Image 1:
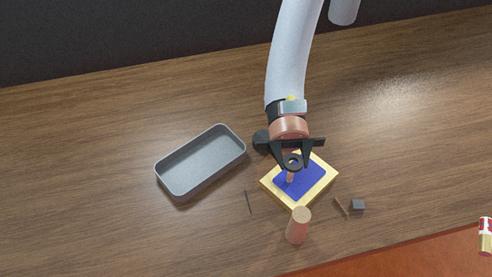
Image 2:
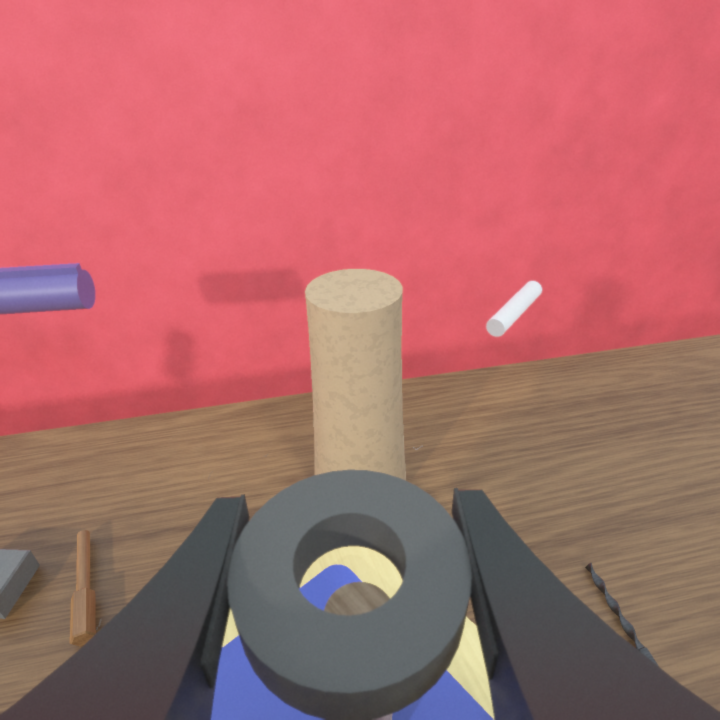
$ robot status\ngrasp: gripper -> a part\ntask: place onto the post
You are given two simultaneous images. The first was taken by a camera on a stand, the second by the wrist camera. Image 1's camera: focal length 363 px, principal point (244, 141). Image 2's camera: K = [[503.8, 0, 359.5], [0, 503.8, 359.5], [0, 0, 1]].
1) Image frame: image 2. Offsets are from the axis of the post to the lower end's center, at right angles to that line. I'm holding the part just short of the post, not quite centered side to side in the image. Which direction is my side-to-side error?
Leftward.

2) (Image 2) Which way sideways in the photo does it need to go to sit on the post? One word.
right

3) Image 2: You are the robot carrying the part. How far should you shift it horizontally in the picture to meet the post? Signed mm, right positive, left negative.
+1.1 mm
